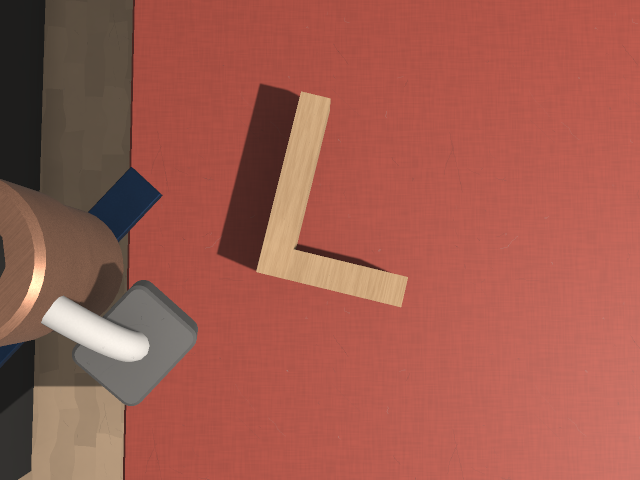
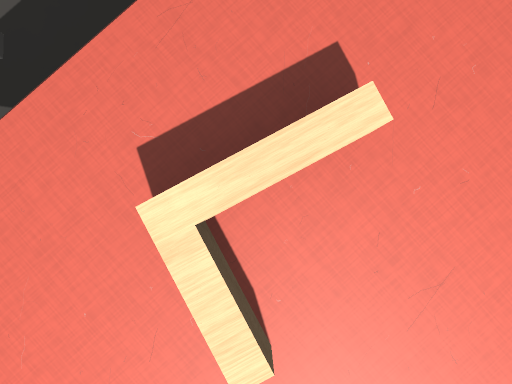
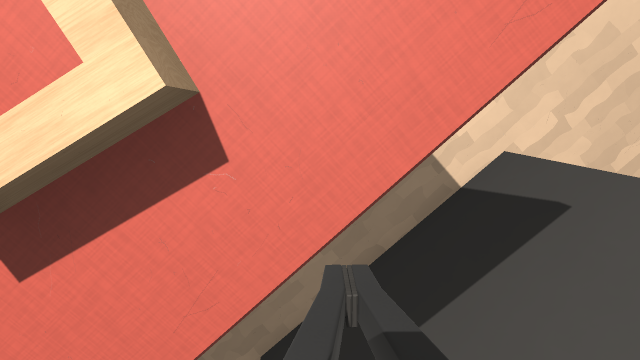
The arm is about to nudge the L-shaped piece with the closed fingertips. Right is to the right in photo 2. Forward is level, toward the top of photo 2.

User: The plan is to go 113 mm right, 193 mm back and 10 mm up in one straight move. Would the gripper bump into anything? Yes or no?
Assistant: No
